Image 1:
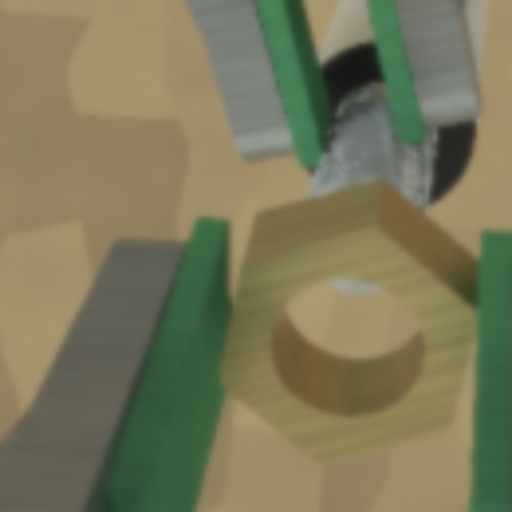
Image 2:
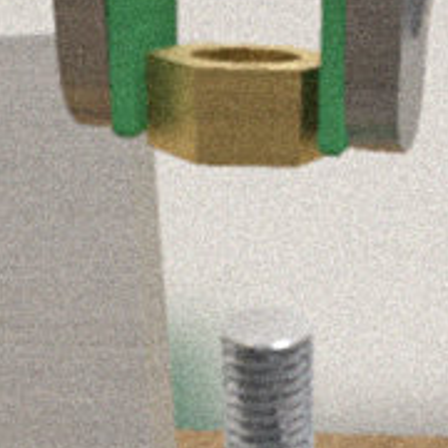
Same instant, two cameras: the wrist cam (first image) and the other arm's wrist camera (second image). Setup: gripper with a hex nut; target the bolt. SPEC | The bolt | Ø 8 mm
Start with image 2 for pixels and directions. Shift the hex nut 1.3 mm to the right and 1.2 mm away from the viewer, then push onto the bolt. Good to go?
Not yet. Tilt the hex nut's rear end 6° toward the viewer, pivoting on its leading end. Then make that move, and guide it straight on.
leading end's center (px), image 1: [356, 293]
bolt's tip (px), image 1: [359, 237]
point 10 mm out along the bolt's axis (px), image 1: [347, 289]
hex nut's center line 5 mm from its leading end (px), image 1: [350, 334]
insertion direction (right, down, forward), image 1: [0.01, -0.36, 0.93]
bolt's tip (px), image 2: [267, 324]
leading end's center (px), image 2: [245, 149]
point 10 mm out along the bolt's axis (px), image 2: [264, 208]
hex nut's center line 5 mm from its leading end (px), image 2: [245, 80]
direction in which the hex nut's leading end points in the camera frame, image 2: [-0.04, 0.89, 0.45]
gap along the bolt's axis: 15.0 mm
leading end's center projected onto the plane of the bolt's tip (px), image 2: [251, 330]
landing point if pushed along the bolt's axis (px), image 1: [374, 215]

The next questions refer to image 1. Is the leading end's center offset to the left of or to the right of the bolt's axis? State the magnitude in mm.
right, 0.6 mm

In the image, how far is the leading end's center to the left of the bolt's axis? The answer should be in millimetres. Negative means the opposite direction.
-0.6
